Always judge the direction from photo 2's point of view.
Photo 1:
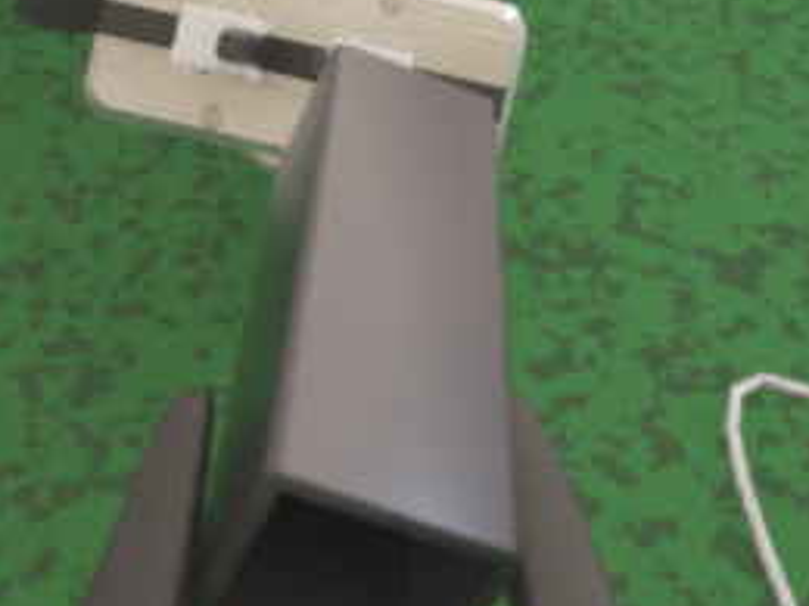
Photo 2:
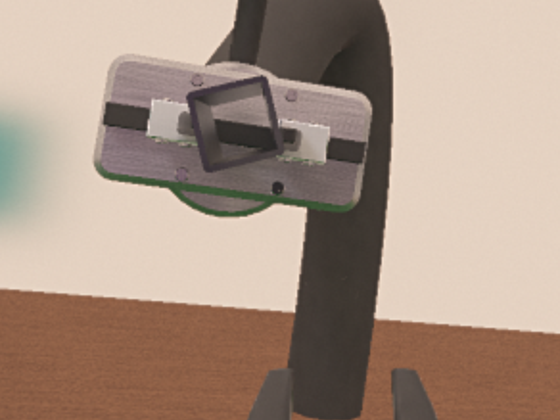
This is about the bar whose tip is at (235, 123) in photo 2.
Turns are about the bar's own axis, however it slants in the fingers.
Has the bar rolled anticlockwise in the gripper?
yes
